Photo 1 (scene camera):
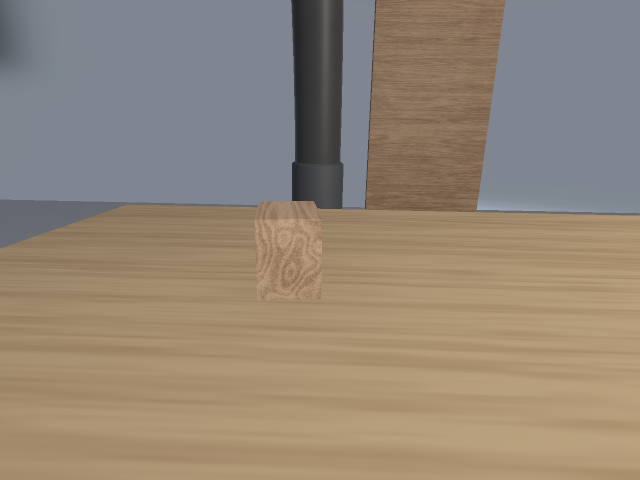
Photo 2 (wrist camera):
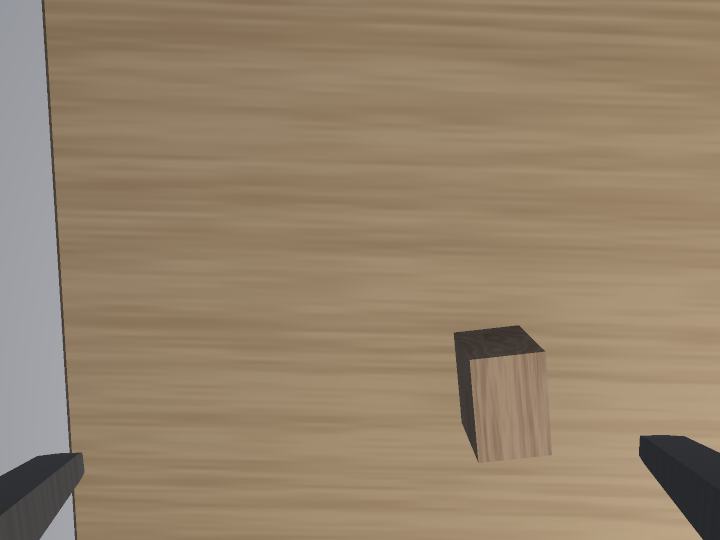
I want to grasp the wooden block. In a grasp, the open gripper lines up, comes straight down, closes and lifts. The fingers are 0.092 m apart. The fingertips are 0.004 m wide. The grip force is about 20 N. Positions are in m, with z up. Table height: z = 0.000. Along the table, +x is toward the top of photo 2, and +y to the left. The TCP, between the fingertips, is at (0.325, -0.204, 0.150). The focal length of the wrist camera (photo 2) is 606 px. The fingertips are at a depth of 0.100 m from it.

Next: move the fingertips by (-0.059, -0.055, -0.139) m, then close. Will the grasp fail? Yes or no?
No

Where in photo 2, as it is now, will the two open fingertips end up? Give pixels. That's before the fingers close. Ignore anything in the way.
(379, 429) and (604, 422)

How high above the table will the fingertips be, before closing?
0.011 m
